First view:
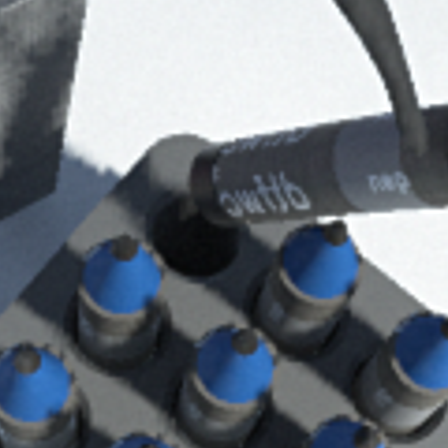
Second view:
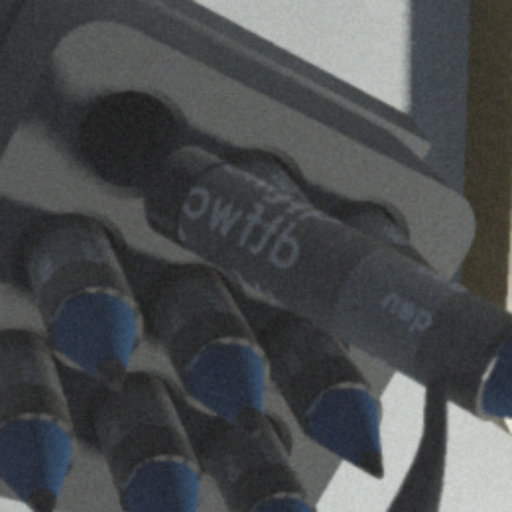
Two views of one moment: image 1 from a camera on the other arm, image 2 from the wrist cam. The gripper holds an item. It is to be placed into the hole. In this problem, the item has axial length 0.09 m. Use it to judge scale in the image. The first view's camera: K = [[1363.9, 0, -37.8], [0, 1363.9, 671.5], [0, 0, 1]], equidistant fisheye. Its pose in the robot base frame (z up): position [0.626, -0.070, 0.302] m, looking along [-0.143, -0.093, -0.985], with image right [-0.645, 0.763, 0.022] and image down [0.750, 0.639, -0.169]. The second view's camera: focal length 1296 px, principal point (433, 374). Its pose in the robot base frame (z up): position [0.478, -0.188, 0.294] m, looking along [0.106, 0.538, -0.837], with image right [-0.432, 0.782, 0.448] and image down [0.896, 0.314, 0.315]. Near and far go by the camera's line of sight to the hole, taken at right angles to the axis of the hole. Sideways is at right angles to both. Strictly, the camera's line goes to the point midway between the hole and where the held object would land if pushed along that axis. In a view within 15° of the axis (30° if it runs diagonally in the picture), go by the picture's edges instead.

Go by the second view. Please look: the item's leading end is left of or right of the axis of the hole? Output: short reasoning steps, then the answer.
Leading end at (175, 188), hole at (131, 142)
Gap along the axis ≈ 26.5 mm
Pushed straight in, it lands at (145, 139)
Its miss has a component of 13.8 px right
Scale that way ≈ 5.41 px/mm
Offset = 13.8 / 5.41 = 2.6 mm
Answer: Right

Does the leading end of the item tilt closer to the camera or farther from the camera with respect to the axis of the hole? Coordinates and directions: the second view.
Closer

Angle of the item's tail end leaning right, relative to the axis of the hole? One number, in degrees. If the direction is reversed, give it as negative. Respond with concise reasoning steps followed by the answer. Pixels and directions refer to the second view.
Leading end at (175, 188)
50 mm back along its center line: (406, 316)
If it were straight, that would be at (250, 313)
The difference has a component of 139.9 px right
At about 6.84 px/mm, that's 139.9 / 6.84 = 20.5 mm
Its tail end leans asin(20.5 / 50) = 24° that way, so its leading end points left
Answer: +24
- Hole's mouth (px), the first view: (196, 233)
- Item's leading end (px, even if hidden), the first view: (221, 184)
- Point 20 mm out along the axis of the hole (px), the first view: (204, 197)
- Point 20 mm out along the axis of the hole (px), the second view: (152, 179)
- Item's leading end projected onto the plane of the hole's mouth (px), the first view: (209, 233)

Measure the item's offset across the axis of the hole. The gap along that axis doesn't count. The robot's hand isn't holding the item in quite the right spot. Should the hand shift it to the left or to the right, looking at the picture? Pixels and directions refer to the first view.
It should shift it to the left.
